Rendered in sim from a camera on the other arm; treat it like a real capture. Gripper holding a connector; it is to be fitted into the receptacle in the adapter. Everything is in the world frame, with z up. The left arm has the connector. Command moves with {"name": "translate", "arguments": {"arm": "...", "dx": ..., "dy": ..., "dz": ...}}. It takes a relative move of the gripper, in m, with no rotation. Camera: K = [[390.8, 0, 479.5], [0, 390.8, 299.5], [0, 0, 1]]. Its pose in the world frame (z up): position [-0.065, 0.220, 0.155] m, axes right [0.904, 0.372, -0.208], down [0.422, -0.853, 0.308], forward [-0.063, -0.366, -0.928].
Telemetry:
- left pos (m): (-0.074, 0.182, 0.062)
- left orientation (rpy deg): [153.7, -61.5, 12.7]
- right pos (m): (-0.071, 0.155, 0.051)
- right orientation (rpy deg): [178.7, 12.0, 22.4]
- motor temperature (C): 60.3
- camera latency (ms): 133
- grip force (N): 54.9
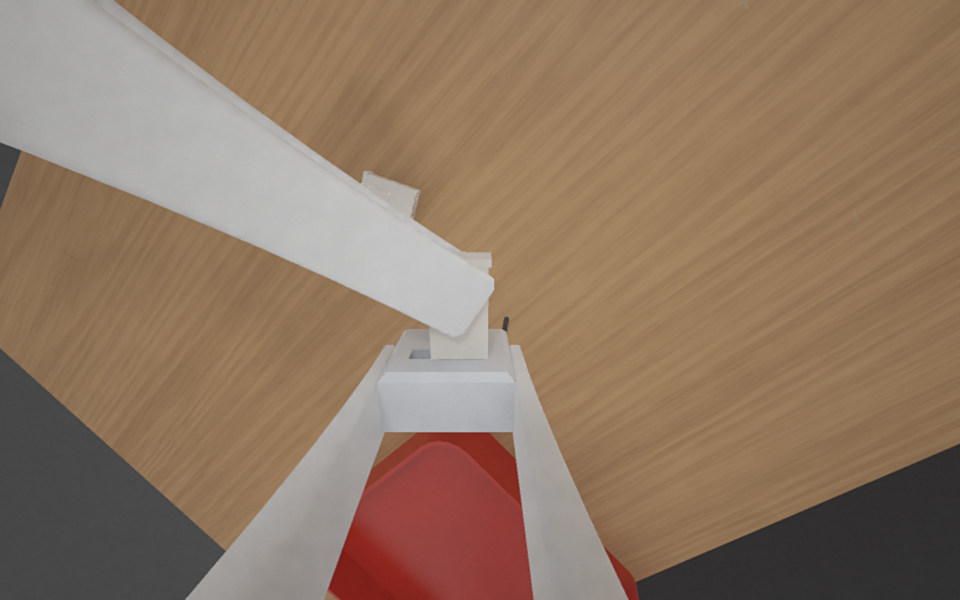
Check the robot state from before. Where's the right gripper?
(-0.071, 0.155, 0.051)
